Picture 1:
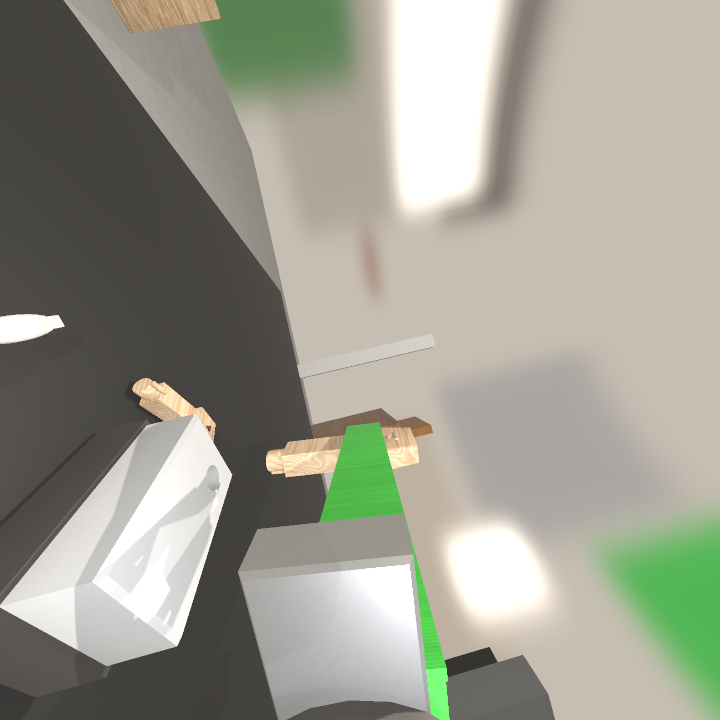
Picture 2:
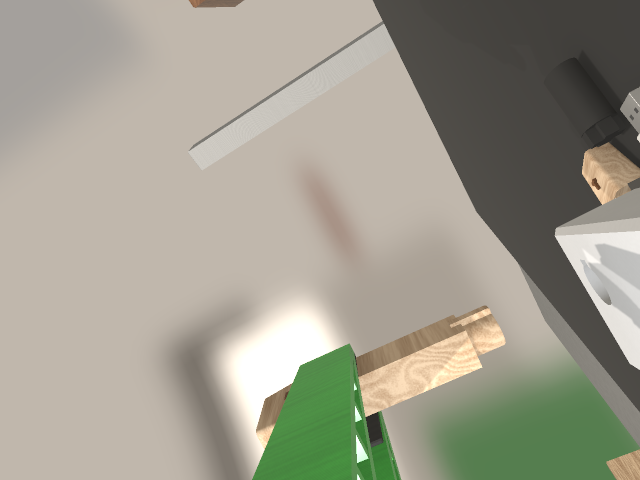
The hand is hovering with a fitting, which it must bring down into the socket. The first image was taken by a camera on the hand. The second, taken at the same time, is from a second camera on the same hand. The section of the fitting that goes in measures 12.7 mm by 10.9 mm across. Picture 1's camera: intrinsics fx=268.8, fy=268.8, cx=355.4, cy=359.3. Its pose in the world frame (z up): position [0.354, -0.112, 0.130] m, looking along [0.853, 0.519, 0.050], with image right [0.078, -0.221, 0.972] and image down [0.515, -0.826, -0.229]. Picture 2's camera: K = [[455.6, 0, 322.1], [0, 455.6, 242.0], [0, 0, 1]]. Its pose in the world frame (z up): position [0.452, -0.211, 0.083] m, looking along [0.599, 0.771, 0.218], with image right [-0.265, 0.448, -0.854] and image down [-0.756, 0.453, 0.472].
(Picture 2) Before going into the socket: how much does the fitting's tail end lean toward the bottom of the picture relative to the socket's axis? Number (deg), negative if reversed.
-1
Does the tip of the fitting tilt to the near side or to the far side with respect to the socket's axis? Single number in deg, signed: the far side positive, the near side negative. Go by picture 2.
8
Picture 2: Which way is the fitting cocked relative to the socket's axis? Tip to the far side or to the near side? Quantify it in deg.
Far side, 8°
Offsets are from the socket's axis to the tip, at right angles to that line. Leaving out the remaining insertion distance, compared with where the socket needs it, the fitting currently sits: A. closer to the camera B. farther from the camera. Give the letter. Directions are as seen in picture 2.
B
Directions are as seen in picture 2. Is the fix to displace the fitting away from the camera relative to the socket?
No
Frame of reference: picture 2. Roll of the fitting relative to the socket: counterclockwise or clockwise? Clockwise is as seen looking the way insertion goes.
Clockwise
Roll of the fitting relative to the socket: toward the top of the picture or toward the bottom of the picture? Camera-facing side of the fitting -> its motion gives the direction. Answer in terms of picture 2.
Down
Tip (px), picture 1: [269, 460]
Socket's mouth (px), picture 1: [213, 477]
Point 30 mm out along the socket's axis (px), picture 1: [270, 463]
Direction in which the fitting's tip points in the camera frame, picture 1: [-0.99, 0.13, 0.04]
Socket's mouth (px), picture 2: [596, 285]
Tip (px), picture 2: [496, 327]
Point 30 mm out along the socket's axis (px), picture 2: [496, 331]
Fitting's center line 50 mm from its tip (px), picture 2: [345, 392]
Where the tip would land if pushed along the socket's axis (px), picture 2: [593, 282]
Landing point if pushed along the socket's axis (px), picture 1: [214, 474]
